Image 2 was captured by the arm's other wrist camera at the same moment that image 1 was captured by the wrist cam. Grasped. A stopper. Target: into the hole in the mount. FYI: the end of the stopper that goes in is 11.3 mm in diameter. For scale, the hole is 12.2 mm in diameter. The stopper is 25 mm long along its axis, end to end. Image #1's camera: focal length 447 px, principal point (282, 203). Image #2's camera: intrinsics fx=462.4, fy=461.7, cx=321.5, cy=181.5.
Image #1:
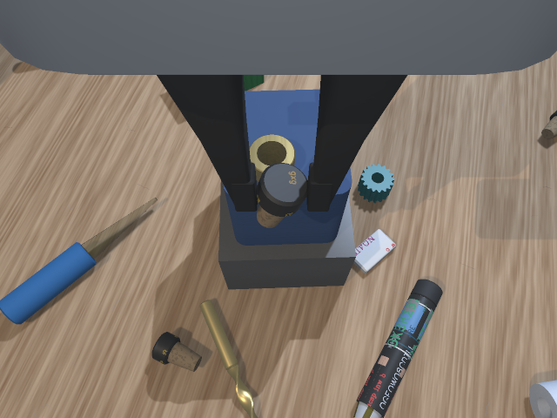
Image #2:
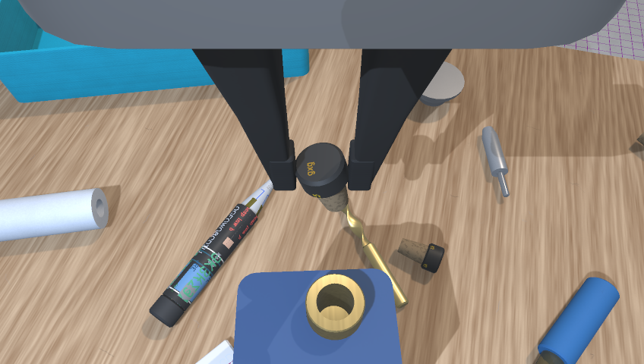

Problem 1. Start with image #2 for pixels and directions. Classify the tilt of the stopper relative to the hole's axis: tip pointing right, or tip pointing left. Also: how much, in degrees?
14 deg right

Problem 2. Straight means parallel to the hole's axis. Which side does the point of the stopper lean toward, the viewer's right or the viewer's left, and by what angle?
The viewer's right, 14°

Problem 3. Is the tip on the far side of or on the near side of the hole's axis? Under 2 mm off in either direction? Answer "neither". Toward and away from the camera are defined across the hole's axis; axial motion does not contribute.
far side

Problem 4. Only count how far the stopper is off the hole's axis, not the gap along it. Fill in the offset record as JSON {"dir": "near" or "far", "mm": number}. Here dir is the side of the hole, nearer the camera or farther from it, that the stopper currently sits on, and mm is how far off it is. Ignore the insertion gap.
{"dir": "far", "mm": 32.8}

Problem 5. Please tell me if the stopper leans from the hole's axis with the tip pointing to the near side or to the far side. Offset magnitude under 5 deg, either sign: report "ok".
ok

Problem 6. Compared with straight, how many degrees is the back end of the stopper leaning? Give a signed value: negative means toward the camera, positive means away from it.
-2°
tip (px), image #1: (268, 216)
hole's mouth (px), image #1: (271, 153)
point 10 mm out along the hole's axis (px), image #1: (271, 138)
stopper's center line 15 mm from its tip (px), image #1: (278, 197)
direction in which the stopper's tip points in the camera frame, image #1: [-0.24, 0.46, 0.85]
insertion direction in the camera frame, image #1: [0.00, 0.46, 0.89]
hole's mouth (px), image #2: (335, 301)
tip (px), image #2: (336, 200)
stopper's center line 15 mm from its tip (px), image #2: (325, 178)
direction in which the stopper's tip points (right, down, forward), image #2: [0.24, 0.51, 0.83]
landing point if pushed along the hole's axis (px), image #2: (335, 212)
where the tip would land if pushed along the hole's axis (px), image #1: (269, 226)

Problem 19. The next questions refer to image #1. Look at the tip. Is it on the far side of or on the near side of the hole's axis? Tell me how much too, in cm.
3.28 cm to the near side

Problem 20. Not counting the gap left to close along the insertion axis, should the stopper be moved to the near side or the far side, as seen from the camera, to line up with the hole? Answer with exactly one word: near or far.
far

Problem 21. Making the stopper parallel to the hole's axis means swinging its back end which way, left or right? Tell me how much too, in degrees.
14 deg left

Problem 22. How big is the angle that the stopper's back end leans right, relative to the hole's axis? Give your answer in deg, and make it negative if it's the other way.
14
